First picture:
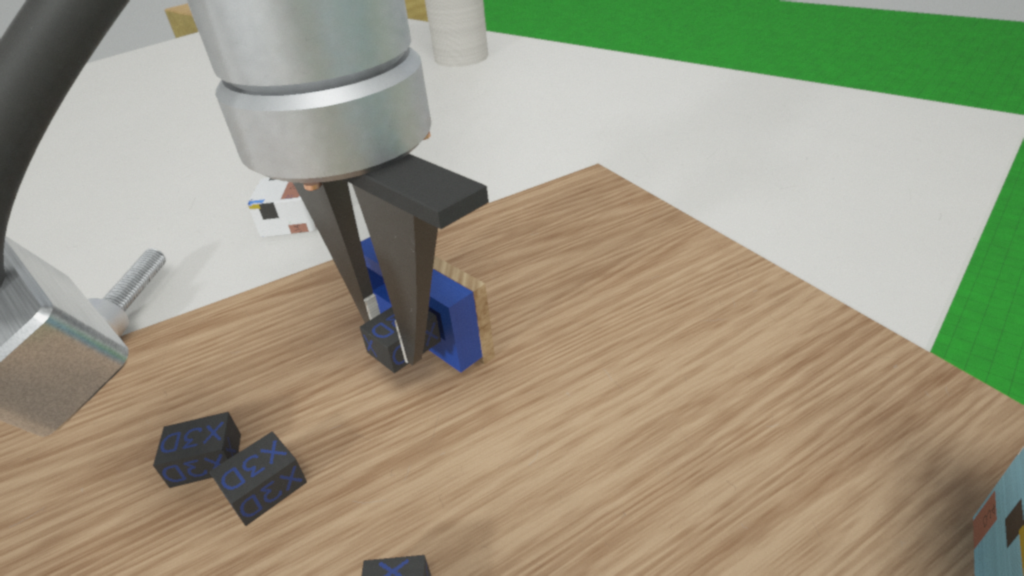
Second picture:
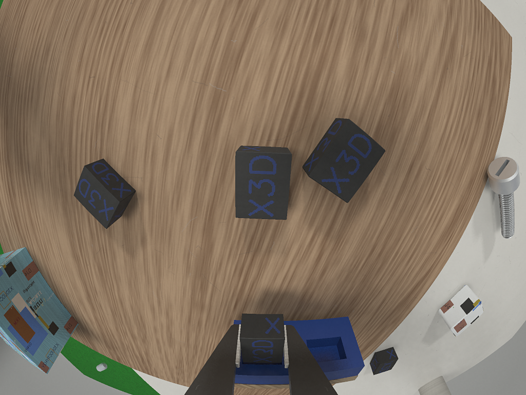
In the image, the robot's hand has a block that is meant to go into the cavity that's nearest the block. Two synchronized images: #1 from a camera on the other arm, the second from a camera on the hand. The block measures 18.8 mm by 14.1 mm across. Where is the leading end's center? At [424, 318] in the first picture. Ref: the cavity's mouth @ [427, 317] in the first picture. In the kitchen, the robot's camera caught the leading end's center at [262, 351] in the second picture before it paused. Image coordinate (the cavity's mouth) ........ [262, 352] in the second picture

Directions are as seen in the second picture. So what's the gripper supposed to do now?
It's lined up and straight, so slide it straight in.
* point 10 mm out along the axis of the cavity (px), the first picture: [409, 330]
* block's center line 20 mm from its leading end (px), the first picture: [385, 344]
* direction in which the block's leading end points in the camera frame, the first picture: [0.69, -0.48, 0.54]
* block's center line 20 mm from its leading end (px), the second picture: [262, 331]
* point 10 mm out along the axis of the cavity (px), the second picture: [262, 343]
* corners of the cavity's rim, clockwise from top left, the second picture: [243, 340], [280, 340], [282, 364], [241, 363]
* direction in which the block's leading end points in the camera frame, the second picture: [-0.02, 0.93, 0.37]
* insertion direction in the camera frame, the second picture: [-0.02, 0.93, 0.36]
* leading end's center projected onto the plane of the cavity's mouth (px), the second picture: [262, 352]
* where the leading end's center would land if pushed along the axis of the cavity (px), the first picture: [427, 316]
